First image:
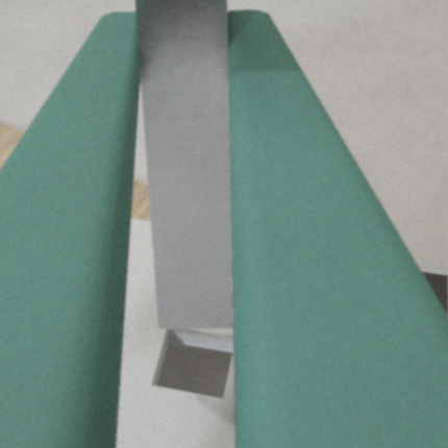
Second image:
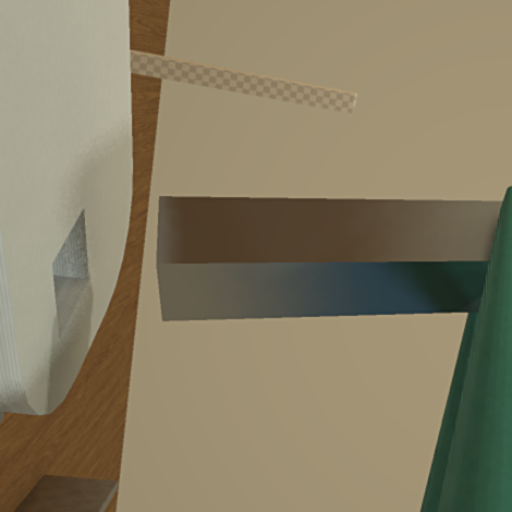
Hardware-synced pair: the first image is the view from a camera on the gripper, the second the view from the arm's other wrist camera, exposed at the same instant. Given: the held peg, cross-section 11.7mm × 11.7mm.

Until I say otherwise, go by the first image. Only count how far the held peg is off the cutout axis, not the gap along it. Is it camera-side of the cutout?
No.

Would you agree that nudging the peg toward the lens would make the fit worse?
No

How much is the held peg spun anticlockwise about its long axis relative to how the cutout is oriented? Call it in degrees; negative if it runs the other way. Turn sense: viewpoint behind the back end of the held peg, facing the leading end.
11

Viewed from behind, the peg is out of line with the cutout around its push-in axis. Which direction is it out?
Counterclockwise

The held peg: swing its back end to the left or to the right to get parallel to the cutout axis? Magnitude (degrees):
0°

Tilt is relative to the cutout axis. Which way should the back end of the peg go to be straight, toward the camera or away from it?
Toward the camera, by 11°.

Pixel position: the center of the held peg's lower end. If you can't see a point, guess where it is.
(196, 303)

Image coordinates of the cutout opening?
(194, 360)

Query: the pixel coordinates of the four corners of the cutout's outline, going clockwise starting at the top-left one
(167, 325), (236, 337), (223, 398), (151, 385)

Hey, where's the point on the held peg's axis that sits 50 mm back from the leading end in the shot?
(184, 23)

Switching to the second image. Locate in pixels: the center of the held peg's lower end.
(160, 259)

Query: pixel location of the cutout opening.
(71, 272)

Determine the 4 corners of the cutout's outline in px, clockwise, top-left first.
(84, 207), (88, 279), (59, 338), (51, 264)

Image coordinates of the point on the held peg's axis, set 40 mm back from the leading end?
(455, 256)

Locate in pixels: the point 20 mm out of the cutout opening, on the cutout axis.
(236, 295)

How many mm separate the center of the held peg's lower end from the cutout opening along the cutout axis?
9.5 mm

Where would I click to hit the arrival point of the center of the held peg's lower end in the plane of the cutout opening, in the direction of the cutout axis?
(82, 248)

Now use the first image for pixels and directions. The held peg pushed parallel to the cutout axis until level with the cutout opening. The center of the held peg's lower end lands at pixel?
(197, 337)

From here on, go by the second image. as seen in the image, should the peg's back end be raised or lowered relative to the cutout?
it should be lowered.

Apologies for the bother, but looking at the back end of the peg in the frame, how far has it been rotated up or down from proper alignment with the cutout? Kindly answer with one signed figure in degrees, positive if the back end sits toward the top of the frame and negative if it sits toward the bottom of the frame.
+9°
